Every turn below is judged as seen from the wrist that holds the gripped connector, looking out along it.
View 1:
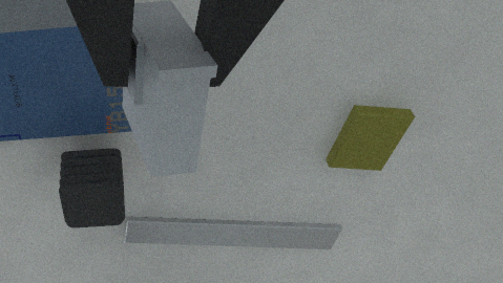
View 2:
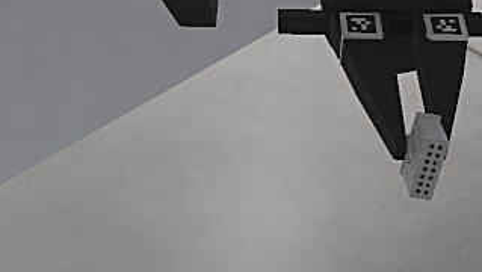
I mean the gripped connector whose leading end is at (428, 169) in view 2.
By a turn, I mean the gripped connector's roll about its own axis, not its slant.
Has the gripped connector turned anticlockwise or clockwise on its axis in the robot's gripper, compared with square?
Anticlockwise
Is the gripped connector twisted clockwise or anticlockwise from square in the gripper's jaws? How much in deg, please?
10° anticlockwise
